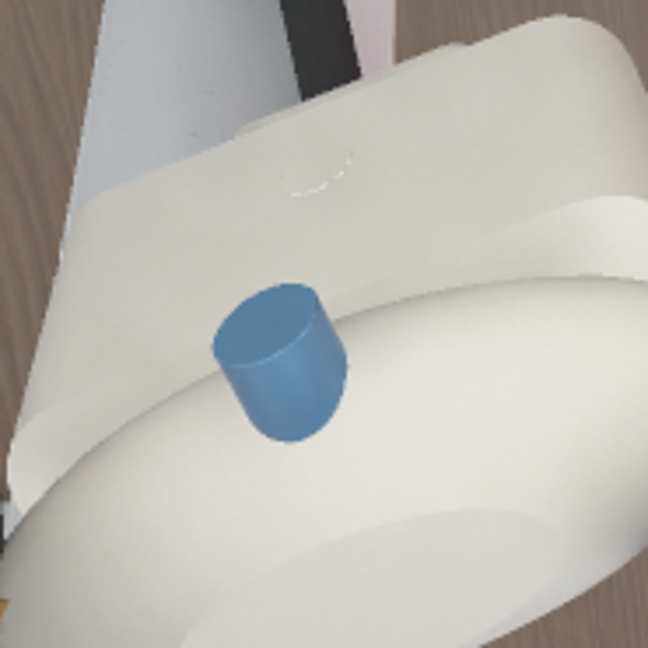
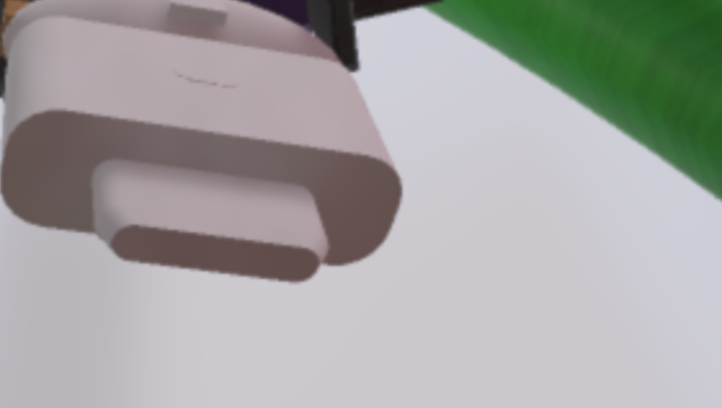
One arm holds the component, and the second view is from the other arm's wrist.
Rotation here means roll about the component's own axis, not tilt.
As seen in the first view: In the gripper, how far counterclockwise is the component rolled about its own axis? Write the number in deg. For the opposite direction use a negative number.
23
